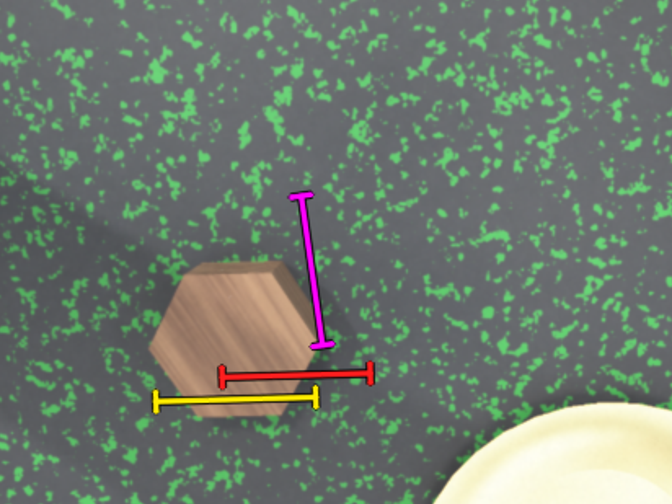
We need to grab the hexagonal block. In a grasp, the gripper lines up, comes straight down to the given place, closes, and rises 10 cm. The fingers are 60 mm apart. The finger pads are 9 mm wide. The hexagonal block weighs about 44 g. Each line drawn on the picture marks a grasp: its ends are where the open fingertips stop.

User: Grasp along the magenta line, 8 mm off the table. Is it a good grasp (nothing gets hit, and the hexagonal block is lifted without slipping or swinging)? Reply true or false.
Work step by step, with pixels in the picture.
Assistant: Open fingertips: [301, 195] and [322, 345]
Way in: a finger hits the hexagonal block at [306, 360].
Answer: false
